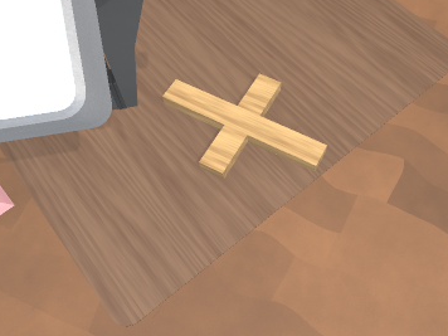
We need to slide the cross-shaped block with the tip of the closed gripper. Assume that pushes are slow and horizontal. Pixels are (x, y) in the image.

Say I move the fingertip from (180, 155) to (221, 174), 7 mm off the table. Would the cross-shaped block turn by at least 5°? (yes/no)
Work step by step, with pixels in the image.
In the image, it goes mostly right.
The center of mass is at (242, 123).
The push's line passes below the center of mass.
Pushing right, below the center of mass, turns it counterclockwise.
Answer: yes
